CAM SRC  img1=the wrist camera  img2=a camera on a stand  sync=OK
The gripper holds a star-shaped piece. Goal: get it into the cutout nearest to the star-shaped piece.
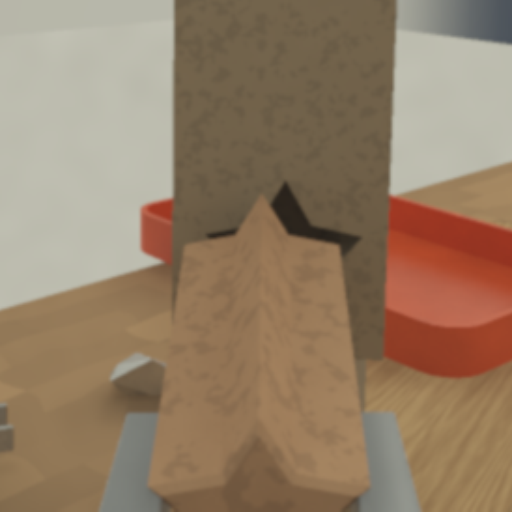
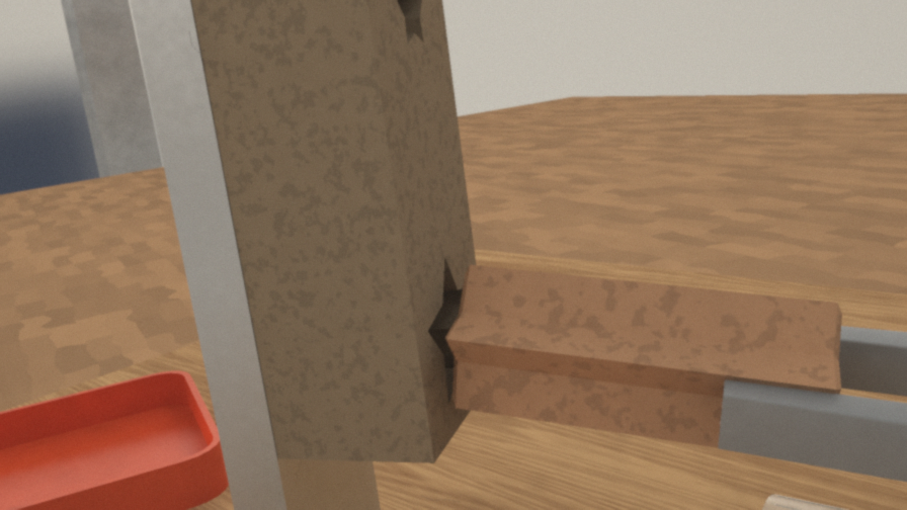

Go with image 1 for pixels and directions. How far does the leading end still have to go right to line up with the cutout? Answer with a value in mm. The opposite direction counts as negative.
4.4

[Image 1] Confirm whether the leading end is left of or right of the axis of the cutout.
left

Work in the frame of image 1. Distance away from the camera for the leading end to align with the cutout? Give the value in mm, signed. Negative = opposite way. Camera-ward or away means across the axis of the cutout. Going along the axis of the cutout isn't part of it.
0.5

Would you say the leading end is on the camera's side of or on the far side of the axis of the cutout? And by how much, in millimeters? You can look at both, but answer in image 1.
camera's side, 0.5 mm

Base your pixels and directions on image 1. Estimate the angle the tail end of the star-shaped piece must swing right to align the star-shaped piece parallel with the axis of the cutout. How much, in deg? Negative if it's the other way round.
1

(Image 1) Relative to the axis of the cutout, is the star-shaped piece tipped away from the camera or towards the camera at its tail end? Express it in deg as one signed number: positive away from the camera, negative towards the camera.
8

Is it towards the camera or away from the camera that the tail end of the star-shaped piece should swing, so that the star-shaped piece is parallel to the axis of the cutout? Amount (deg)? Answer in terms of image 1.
towards, 8°

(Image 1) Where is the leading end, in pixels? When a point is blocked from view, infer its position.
(261, 265)

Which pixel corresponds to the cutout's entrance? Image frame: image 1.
(283, 260)

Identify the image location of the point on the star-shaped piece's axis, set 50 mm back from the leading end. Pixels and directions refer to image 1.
(260, 414)

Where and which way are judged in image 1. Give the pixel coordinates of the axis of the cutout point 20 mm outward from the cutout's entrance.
(285, 296)

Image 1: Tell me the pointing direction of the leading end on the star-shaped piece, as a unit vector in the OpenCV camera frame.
[0.01, -0.31, 0.95]

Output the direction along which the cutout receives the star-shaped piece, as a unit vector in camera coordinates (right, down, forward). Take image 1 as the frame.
[0.00, -0.17, 0.99]

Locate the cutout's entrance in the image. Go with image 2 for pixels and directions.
(454, 329)

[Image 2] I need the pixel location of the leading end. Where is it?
(464, 334)

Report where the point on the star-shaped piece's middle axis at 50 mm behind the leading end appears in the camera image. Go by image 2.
(701, 364)

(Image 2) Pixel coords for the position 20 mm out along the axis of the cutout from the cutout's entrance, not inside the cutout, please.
(541, 327)

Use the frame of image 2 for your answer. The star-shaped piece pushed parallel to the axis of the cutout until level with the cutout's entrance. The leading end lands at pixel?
(448, 334)

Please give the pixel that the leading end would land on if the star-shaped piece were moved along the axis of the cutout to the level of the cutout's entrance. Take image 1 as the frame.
(261, 258)
